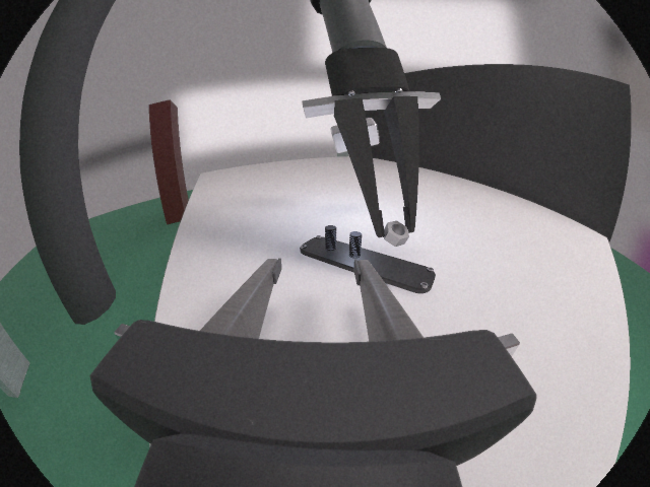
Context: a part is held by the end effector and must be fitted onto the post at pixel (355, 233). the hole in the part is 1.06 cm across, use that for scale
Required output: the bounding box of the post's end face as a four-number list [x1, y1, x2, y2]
[349, 231, 362, 236]
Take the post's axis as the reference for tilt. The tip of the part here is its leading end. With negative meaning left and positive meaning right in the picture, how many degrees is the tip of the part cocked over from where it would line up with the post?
-16°
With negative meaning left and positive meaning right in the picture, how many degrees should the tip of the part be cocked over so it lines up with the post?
16°
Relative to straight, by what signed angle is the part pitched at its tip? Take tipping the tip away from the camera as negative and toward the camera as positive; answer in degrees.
-20°
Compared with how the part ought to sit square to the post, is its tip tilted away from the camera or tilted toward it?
Away from the camera
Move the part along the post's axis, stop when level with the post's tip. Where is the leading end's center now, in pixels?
(393, 242)
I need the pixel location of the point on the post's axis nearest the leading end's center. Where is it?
(356, 228)
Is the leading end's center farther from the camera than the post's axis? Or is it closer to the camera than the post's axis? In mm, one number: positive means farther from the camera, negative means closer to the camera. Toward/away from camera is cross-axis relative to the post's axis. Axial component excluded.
-10
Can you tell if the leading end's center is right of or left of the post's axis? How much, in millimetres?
29 mm right
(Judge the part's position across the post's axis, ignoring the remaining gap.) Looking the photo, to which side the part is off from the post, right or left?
Right
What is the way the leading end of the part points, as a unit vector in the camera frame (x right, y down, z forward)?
[-0.19, 0.63, 0.75]
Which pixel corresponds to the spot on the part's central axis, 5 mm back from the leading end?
(396, 232)
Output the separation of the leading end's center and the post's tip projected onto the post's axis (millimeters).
4
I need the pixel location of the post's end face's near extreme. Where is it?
(355, 236)
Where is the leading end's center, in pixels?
(393, 237)
